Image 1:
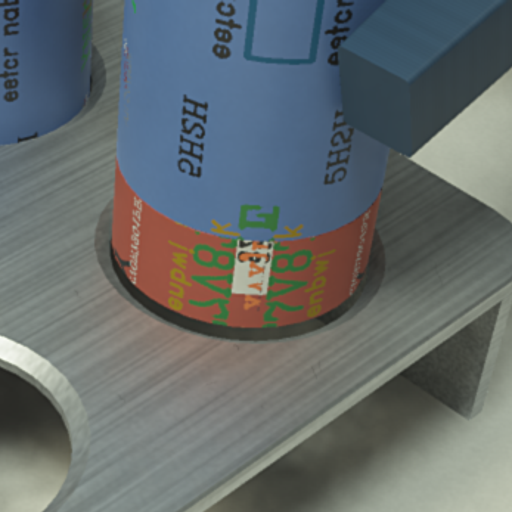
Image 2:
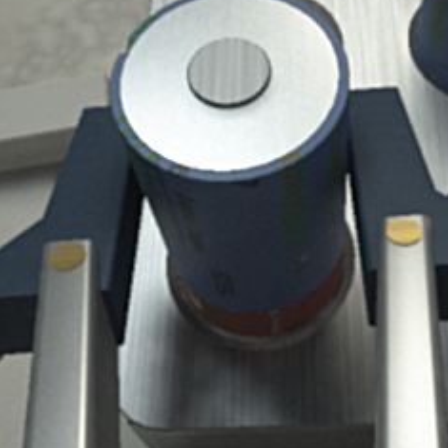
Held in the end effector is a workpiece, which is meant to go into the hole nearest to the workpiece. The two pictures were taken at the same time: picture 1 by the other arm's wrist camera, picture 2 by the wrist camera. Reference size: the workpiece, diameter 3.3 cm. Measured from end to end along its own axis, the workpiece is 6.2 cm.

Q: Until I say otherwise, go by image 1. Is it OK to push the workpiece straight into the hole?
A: Yes. It's lined up and straight, so slide it straight in.
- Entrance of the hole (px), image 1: (240, 245)
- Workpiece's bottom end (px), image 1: (240, 244)
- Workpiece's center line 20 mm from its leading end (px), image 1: (256, 113)
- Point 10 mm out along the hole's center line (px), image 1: (248, 182)
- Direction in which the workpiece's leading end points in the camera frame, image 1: [-0.08, 0.70, 0.71]
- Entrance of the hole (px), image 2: (260, 256)
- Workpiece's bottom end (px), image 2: (261, 256)
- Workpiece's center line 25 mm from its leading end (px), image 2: (251, 197)
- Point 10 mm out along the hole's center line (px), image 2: (257, 235)
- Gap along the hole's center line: 0 mm
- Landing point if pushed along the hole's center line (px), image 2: (261, 256)
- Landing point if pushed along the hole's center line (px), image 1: (239, 245)
